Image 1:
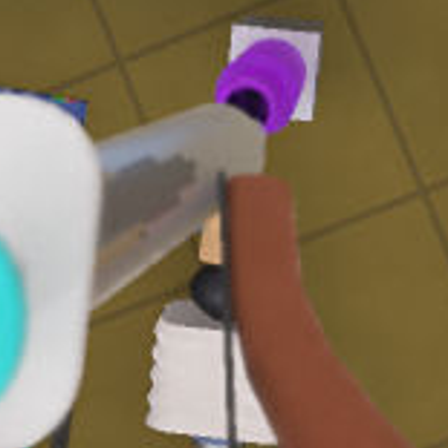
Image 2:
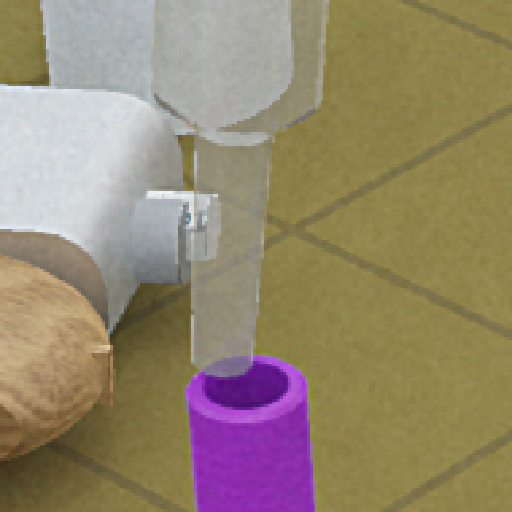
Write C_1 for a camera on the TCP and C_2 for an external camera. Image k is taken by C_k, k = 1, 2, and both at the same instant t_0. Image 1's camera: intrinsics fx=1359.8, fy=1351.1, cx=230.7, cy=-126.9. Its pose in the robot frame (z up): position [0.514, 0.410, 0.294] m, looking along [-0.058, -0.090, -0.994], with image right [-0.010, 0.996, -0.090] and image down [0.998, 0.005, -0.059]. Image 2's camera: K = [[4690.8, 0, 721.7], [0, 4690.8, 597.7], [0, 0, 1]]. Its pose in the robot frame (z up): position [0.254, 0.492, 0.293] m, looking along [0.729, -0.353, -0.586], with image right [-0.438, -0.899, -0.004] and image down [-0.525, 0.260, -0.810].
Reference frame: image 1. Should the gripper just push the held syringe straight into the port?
Not yet. Tilt the held syringe's rear end 6° right, pivoting on its leading end. Shift the held syringe 1 mm left and 3 mm up in the image. Then slide it straight in.
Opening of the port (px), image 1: (246, 109)
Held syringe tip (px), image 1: (250, 134)
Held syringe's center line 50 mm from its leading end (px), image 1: (164, 180)
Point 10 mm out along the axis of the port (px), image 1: (240, 118)
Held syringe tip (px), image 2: (221, 360)
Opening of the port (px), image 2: (246, 385)
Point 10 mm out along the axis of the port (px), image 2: (237, 272)
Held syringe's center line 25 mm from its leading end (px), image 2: (237, 70)
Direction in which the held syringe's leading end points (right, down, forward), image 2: [-0.11, 0.82, 0.57]
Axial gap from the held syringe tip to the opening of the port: 0 mm
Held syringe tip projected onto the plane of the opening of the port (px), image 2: (222, 364)
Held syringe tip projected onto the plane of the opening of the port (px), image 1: (250, 134)
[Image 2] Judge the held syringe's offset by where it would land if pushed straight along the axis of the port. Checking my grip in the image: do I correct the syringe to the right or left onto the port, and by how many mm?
Right, 2 mm
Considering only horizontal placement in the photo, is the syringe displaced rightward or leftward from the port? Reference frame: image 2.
It's displaced leftward.
